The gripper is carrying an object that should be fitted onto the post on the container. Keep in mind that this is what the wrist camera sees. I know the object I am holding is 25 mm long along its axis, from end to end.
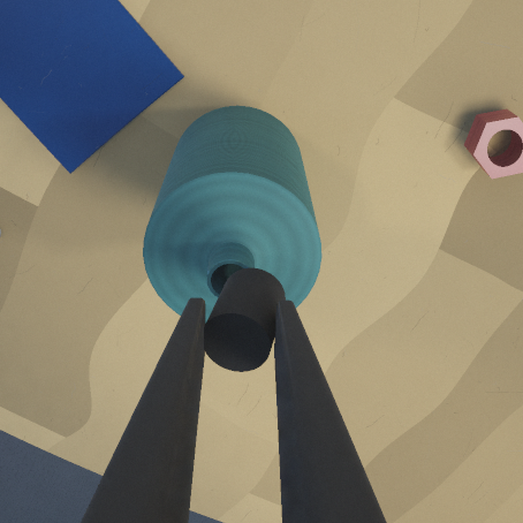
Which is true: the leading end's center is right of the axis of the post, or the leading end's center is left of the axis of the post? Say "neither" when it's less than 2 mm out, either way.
right
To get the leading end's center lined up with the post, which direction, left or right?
left
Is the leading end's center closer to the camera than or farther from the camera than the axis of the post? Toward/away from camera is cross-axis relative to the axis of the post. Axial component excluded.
farther
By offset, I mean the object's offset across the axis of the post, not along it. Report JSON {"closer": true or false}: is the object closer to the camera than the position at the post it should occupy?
{"closer": false}
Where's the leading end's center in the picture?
[254, 295]
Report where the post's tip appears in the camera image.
[230, 281]
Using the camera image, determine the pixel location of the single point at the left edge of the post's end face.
[206, 280]
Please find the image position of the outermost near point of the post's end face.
[230, 259]
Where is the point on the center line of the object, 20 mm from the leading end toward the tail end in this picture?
[239, 333]
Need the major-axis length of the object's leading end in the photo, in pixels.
63 px
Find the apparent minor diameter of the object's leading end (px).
53 px
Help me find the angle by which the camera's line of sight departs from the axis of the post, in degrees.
30.0°
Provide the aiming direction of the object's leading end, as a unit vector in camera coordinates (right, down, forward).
[0.20, -0.44, 0.87]
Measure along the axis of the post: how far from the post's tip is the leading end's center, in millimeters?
4.0 mm
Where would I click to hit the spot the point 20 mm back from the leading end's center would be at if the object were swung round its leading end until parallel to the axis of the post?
[254, 335]
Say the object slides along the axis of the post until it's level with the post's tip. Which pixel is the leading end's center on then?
[254, 288]
